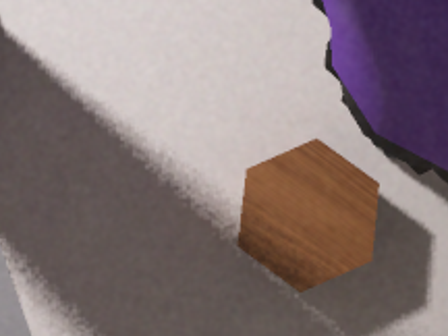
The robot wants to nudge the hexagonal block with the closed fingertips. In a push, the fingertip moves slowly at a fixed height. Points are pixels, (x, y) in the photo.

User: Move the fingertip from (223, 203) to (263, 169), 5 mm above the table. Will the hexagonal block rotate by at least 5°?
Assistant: Yes
